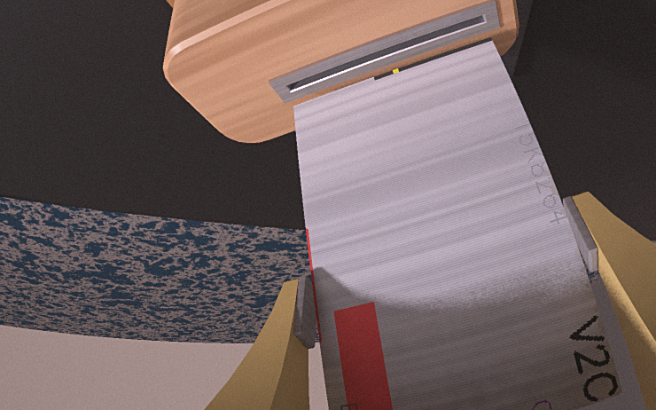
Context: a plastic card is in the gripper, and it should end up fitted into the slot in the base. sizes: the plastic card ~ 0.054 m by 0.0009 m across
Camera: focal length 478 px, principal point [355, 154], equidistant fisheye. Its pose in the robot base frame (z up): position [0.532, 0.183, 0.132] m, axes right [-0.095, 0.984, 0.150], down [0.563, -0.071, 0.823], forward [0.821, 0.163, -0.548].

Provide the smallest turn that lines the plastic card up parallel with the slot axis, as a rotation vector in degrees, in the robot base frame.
[0, 0, 0]
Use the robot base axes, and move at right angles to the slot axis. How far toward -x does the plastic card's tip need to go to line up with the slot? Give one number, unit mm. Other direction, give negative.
+0.4
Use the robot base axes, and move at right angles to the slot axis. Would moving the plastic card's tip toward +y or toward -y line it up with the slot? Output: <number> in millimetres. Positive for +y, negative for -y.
-0.3
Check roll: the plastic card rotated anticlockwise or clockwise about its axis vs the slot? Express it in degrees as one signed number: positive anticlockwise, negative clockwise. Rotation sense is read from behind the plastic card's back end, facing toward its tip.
0
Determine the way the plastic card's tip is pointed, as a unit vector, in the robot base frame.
[0.00, 0.00, -1.00]
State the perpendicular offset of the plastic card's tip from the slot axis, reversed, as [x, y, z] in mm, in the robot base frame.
[-0.4, -0.3, 0.0]
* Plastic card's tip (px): [390, 71]
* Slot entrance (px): [384, 53]
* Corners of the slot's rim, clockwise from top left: [286, 86], [484, 15], [485, 22], [290, 91]
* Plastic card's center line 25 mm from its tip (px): [411, 153]
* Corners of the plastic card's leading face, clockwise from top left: [298, 103], [485, 38], [485, 40], [299, 105]
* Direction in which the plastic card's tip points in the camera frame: [-0.15, -0.83, 0.55]
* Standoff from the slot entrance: 6.4 mm
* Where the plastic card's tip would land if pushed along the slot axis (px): [385, 54]
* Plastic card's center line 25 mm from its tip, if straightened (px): [411, 152]
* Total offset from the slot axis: 0.5 mm
